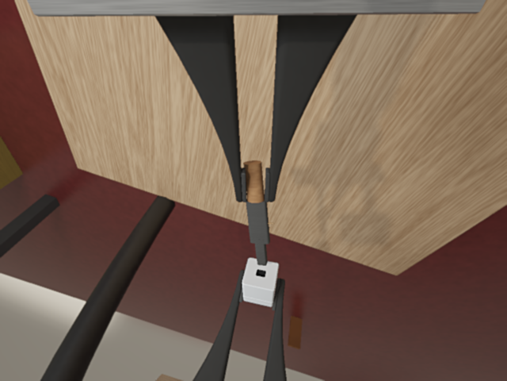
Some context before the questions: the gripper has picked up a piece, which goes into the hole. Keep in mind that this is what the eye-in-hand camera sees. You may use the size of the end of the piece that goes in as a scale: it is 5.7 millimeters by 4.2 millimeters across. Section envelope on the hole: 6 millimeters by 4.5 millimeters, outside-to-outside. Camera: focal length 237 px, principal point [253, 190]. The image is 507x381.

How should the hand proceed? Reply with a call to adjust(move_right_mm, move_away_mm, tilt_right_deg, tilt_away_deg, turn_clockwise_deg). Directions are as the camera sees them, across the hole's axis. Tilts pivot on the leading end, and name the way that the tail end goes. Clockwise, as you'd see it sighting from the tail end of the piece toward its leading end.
adjust(-0.7, -2.5, 6, -21, -1)
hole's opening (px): [260, 273]
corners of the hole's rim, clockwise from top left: [256, 268], [266, 270], [265, 277], [255, 275]
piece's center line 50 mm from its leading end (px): [254, 183]
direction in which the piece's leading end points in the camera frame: [0.10, 0.92, 0.38]
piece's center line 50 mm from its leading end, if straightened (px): [264, 204]
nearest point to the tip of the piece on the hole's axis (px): [261, 267]
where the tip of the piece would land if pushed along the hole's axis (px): [262, 269]
